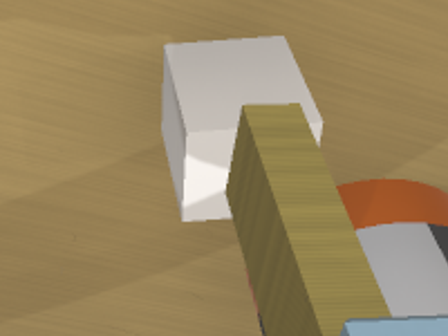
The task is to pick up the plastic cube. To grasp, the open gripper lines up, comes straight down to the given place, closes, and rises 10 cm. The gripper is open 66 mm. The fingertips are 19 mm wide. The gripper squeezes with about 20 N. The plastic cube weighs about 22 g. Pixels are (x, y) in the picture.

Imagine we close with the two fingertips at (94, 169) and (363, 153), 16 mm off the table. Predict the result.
It's held firmly, and lifts cleanly.
